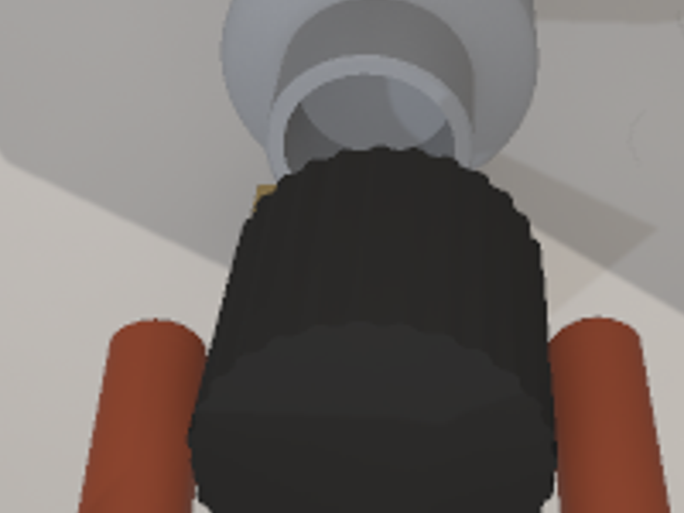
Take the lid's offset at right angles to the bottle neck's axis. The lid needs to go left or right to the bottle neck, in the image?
Left

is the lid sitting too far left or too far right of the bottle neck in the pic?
too far right

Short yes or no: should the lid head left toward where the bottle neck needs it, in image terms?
Yes
